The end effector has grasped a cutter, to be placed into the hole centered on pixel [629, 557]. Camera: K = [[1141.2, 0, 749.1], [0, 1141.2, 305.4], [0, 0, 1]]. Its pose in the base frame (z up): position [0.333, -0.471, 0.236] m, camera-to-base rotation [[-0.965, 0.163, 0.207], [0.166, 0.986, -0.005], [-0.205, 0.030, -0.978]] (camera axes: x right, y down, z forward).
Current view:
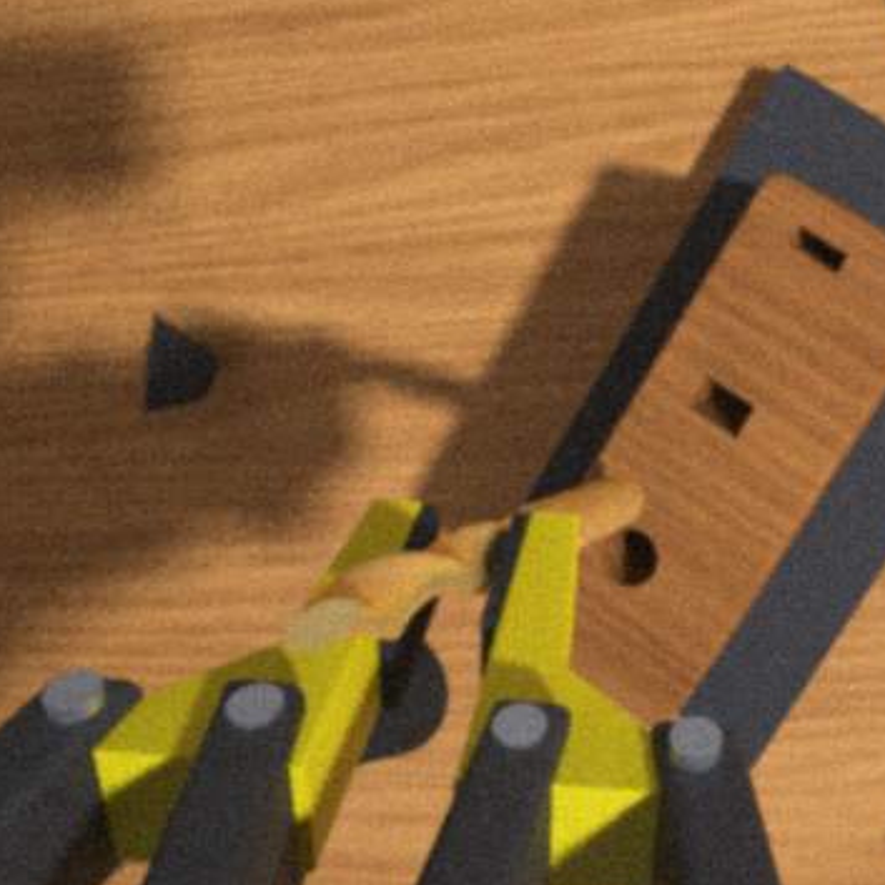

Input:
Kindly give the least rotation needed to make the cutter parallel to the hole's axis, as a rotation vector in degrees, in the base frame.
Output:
[-4, 1, 0]
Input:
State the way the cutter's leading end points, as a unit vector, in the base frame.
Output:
[0.02, 0.07, -1.00]
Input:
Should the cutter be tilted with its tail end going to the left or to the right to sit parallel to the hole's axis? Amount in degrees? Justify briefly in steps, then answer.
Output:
Leading end at [620, 499]
50 mm back along its center line: [484, 556]
If it were straight, that would be at [479, 587]
The difference has a component of 5.0 px to the right
At about 8.38 px/mm, that's 5.0 / 8.38 = 0.6 mm
Its tail end leans asin(0.6 / 50) = 1° that way, so its leading end points to the left
Final answer: Left, 1°
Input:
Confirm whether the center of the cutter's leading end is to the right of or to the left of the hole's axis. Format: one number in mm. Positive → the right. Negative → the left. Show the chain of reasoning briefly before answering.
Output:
Leading end at [620, 499], hole at [629, 557]
Gap along the axis ≈ 11.4 mm
Pushed straight in, it lands at [642, 485]
Its miss has a component of 13.7 px to the right
Scale that way ≈ 5.84 px/mm
Offset = 13.7 / 5.84 = 2.3 mm
Final answer: +2.3
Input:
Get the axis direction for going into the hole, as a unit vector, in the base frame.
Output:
[0.00, 0.00, -1.00]
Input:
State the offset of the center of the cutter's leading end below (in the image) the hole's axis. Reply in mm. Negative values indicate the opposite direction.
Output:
-12.0
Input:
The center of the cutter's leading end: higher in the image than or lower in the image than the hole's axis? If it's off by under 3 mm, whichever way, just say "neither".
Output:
Higher
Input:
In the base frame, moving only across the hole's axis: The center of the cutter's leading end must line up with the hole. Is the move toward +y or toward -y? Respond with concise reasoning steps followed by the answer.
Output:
Move to the right ≈ -2.3 mm, along [-0.99, 0.17, 0.00]
Move toward the bottom of the picture ≈ 12.0 mm, along [0.17, 0.99, 0.00]
y: -2.3 × 0.17 + 12.0 × 0.99 = 11.5 mm
Final answer: +y
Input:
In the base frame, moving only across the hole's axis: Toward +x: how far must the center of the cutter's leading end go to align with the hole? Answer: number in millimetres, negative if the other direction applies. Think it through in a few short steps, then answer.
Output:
Move to the right ≈ -2.3 mm, along [-0.99, 0.17, 0.00]
Move toward the bottom of the picture ≈ 12.0 mm, along [0.17, 0.99, 0.00]
x: -2.3 × -0.99 + 12.0 × 0.17 = 4.3 mm
Final answer: +4.3
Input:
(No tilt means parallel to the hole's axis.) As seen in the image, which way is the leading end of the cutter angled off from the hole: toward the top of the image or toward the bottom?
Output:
bottom
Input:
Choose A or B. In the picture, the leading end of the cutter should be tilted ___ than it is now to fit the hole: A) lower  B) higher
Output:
B
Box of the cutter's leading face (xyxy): [601, 479, 639, 518]
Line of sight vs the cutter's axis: 19°
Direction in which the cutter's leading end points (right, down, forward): [0.19, 0.04, 0.98]
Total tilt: 4°
